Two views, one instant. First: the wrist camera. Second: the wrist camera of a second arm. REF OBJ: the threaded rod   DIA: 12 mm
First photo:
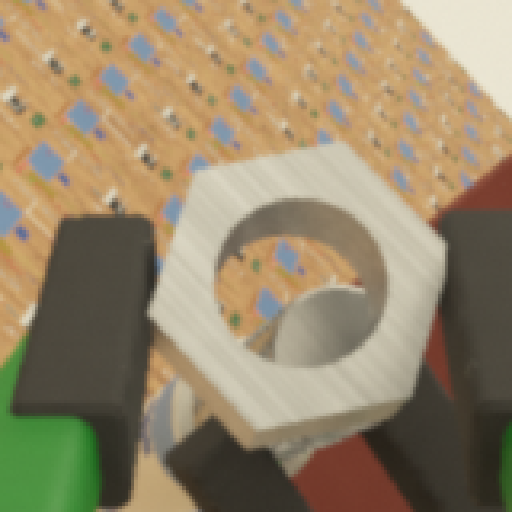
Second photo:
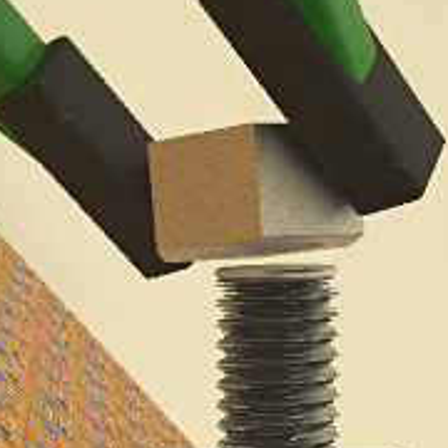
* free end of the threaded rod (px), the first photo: (342, 356)
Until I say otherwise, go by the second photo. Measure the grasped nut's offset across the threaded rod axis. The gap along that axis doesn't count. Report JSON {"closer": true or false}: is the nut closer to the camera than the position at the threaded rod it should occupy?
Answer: {"closer": false}
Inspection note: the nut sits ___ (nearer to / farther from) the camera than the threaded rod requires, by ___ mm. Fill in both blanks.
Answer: Farther from, 5.3 mm
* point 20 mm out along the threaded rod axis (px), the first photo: (419, 310)
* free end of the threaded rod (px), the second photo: (276, 266)
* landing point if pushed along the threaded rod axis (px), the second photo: (259, 264)
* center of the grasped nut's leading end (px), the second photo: (259, 250)
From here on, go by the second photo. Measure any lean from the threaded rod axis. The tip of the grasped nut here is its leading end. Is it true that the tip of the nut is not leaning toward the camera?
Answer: No
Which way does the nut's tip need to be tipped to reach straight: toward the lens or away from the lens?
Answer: Away from the lens, by 7°.
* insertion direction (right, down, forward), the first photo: [-0.16, 0.23, 0.96]
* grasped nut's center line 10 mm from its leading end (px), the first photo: (301, 282)
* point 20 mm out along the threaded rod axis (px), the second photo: (274, 41)
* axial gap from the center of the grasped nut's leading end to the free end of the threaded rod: 1.4 mm
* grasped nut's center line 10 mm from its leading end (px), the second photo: (250, 145)
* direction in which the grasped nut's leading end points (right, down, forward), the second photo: [0.08, 0.99, 0.09]
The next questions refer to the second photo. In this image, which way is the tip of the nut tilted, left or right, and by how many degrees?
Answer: Right, 4 degrees
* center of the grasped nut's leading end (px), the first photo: (288, 313)
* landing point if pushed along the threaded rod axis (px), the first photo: (284, 316)
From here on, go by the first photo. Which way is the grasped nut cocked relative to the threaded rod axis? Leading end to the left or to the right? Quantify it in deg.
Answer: right, 7°
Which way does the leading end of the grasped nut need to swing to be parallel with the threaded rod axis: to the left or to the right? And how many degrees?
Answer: left, 7°
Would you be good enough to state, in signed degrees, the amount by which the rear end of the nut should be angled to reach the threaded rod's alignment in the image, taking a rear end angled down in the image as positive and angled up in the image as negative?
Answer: +2°
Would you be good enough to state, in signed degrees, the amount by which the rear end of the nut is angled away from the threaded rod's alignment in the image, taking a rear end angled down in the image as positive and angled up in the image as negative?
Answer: -2°
